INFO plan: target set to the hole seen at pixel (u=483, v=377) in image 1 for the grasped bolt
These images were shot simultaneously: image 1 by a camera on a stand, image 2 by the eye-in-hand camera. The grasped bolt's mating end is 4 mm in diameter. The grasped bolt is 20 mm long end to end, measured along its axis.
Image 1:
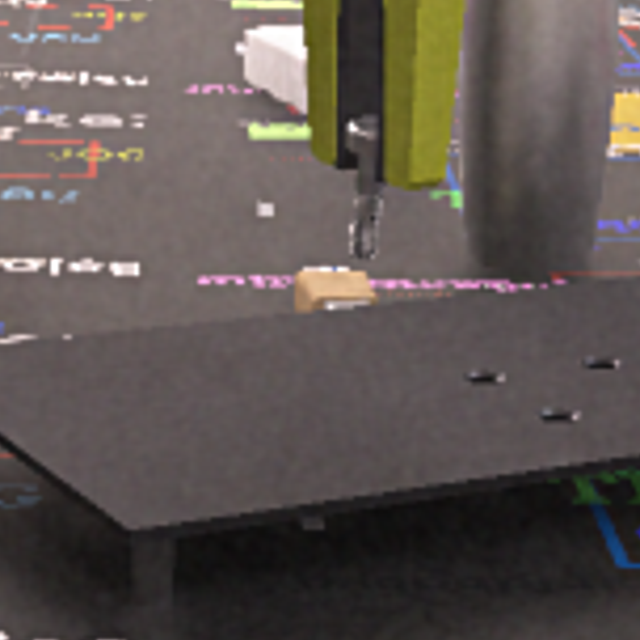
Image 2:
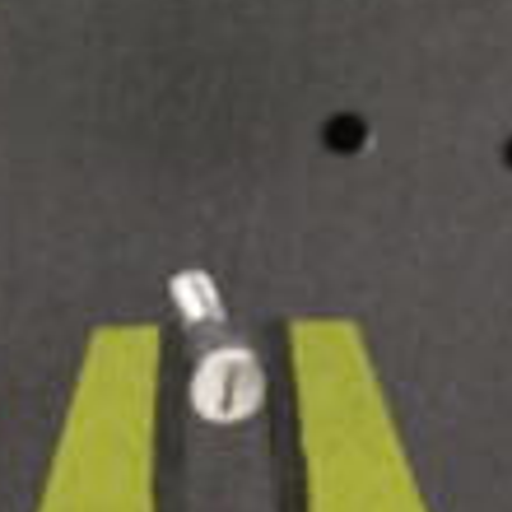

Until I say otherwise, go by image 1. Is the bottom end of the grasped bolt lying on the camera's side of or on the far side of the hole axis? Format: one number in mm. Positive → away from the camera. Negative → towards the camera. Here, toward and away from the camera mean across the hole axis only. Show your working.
Image 1: tip at (362, 255), hole at (483, 377)
Image 2: tip at (191, 287), hole at (345, 137)
Let g be the gap along the axis, d the offset away from image 1's camera, and s the offset to the right in image 1
s ≈ -18.2 mm
In image 1 it looks 16.9 mm out along the axis: 0.96 g + 0.28 d + 0.01 s = 16.9
In image 2 it looks 11.2 mm out along the axis: 0.37 g - 0.72 d - 0.59 s = 11.2
Solving: g = 15.6 mm, d = 7.4 mm
So: +7.4
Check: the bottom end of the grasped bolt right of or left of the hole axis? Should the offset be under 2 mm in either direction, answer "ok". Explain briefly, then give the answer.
Tip at (362, 255), hole at (483, 377)
Gap along the axis ≈ 15.6 mm
Pushed straight in, it lands at (359, 358)
Its miss has a component of 124.7 px left
Scale that way ≈ 6.85 px/mm
Offset = 124.7 / 6.85 = 18.2 mm
So: left
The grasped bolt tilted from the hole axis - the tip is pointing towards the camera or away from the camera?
away
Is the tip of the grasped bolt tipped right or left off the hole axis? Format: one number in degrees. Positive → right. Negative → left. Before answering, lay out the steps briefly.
Tip at (362, 255)
10 mm back along its center line: (369, 190)
If it were straight, that would be at (364, 187)
The difference has a component of 5.2 px right
At about 6.97 px/mm, that's 5.2 / 6.97 = 0.7 mm
Its rear end leans asin(0.7 / 10) = 4° that way, so its tip points left
So: -4
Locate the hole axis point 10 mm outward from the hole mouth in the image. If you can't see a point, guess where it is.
(486, 310)
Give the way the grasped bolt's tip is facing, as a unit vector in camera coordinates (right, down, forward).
[-0.15, 0.88, 0.46]
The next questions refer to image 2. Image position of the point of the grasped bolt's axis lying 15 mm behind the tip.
(218, 361)
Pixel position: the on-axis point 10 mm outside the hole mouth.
(353, 172)
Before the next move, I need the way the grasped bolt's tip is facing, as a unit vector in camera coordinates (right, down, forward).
[-0.19, -0.44, 0.88]
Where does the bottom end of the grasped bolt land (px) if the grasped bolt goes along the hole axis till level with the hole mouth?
(192, 225)
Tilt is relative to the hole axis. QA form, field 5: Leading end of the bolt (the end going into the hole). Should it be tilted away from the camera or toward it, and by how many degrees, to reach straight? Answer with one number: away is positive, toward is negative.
3°
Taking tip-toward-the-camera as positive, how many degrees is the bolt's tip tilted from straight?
3 degrees
